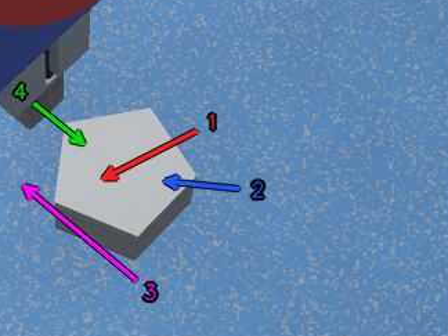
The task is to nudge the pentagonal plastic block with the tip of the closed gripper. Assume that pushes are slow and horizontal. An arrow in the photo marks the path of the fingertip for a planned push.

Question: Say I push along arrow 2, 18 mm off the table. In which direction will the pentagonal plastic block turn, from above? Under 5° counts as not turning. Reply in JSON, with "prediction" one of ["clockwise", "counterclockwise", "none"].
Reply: {"prediction": "none"}
